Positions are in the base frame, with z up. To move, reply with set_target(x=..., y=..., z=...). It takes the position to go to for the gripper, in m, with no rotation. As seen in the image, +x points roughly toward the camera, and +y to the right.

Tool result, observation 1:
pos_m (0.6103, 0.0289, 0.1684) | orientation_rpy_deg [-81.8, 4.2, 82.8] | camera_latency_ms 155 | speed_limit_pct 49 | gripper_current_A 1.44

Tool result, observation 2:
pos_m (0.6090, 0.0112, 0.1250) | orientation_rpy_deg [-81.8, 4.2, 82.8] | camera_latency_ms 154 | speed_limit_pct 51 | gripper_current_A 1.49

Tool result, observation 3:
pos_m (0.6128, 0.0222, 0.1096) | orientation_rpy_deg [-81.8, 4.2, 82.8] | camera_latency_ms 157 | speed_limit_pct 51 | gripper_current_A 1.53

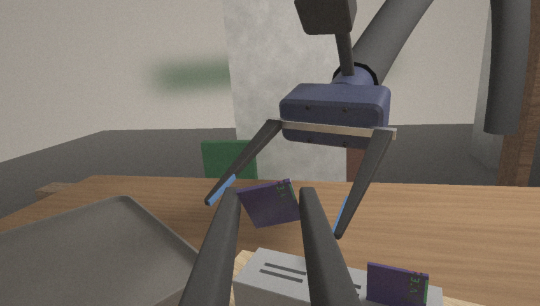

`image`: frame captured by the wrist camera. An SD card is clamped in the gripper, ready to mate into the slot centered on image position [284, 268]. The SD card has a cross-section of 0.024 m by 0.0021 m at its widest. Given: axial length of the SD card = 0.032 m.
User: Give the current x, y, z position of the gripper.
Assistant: (0.6128, 0.0222, 0.1096)
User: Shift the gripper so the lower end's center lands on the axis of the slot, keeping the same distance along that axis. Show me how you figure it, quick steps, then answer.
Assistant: Now at (0.6128, 0.0222, 0.1096)
Move by (-0.0018, 0.0013, 0.0000)
x: 0.6128 - 0.0018 = 0.6110
y: 0.0222 + 0.0013 = 0.0235
z: 0.1096 + 0.0000 = 0.1096
Answer: set_target(x=0.6110, y=0.0235, z=0.1096)
